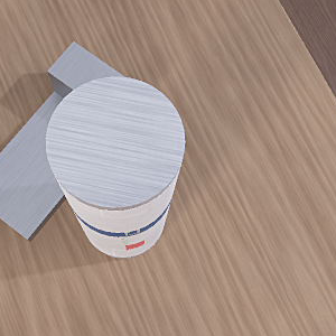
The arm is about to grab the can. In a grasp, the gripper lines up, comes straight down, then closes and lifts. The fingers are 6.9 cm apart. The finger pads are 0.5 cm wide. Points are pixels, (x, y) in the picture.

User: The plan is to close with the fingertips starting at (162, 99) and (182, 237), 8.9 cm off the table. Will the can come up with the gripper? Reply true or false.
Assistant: false
